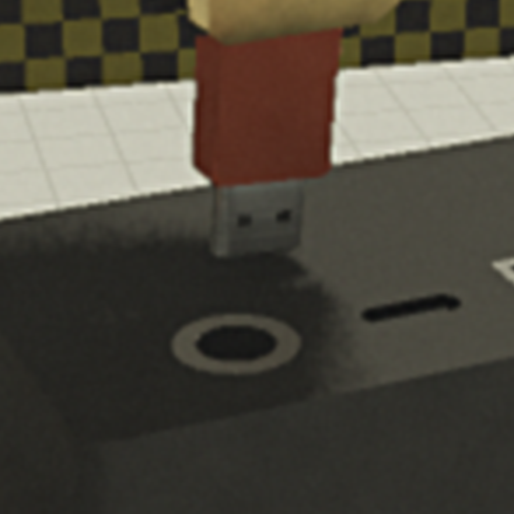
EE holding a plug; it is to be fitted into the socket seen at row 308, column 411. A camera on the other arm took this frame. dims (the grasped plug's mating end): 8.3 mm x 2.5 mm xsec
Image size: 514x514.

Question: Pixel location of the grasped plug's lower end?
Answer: (255, 249)

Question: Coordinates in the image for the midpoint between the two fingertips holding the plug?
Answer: (267, 10)

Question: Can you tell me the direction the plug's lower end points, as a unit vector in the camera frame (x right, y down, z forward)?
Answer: [-0.11, 0.92, 0.38]

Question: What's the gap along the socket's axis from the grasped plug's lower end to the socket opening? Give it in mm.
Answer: 1.8 mm

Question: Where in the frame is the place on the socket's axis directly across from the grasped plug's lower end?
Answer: (412, 289)

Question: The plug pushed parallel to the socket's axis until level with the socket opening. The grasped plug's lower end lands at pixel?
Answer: (255, 268)

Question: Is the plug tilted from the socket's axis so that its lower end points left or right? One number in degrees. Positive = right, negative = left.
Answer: -3.8

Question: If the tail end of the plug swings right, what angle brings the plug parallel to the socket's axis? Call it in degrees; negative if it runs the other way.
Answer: -3.8

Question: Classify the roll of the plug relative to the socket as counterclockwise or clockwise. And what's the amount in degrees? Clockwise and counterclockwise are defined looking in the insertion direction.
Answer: 3.4 degrees counterclockwise

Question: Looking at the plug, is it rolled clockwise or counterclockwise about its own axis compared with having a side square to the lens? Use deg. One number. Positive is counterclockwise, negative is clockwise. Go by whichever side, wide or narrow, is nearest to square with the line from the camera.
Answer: 27.3

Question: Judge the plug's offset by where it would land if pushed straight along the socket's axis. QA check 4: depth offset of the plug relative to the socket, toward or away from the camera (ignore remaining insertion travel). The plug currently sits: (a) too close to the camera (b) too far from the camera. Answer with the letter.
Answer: b

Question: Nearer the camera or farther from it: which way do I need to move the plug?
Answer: Nearer the camera.

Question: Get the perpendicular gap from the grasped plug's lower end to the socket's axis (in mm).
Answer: 15.2
